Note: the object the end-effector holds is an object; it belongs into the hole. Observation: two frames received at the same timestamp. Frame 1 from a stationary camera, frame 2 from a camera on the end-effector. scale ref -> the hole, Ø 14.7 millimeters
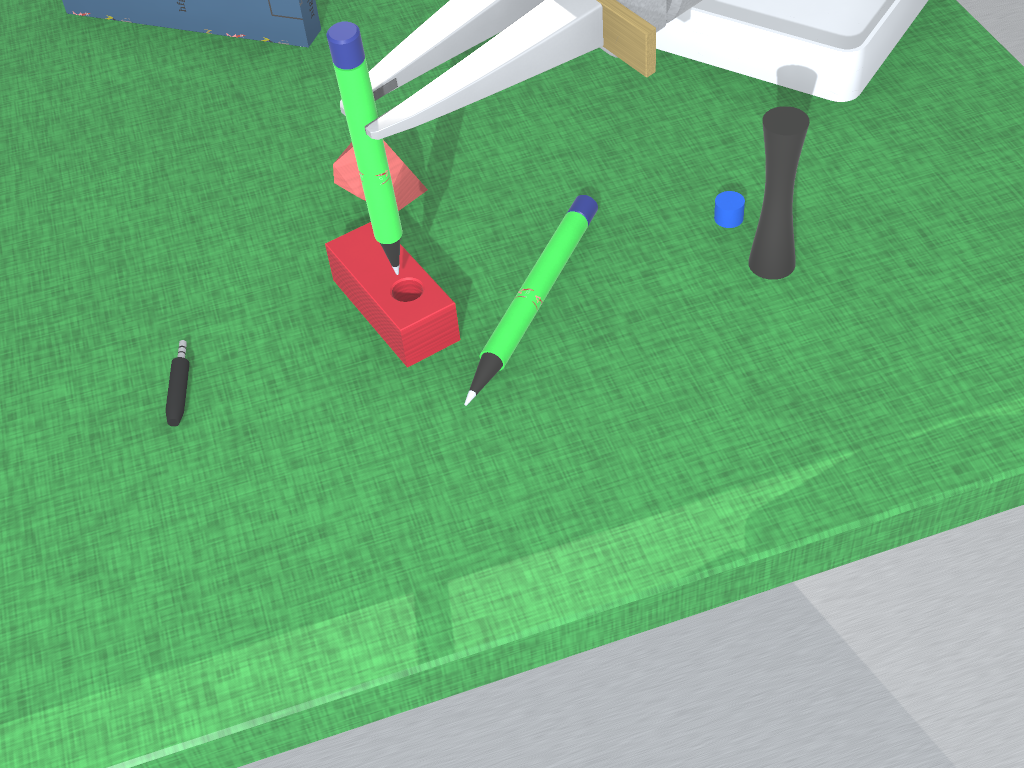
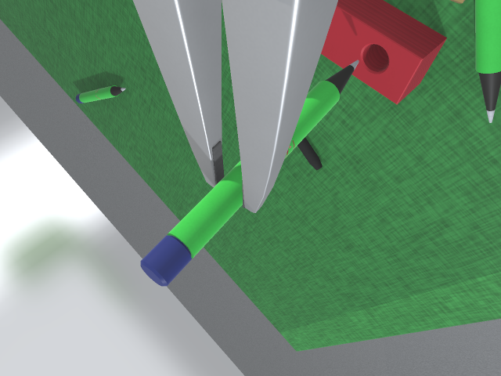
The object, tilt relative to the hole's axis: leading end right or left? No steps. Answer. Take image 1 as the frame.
Right
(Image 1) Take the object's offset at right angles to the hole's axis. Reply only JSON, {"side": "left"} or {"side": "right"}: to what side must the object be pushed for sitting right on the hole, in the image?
{"side": "right"}
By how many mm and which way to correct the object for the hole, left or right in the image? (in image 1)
3.1 mm right
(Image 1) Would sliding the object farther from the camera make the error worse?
Yes
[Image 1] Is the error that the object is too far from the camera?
Yes
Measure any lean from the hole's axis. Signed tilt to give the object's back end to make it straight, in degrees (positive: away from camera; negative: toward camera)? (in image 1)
+6°
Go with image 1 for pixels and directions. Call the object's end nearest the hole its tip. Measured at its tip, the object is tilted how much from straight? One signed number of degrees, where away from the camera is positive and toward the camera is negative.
+6°
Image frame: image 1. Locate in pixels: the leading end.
(397, 273)
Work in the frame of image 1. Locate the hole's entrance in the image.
(407, 289)
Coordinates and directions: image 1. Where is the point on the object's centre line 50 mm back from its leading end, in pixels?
(381, 201)
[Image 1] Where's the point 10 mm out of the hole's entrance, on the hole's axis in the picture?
(404, 274)
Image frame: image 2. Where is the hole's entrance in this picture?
(374, 58)
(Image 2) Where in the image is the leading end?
(357, 61)
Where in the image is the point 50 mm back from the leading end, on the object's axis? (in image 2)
(302, 118)
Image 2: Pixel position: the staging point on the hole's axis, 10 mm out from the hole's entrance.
(363, 67)
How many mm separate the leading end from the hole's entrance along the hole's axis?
7.0 mm
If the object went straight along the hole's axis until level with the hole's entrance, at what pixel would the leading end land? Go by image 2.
(365, 55)
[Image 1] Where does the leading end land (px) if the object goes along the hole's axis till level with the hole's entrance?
(399, 284)
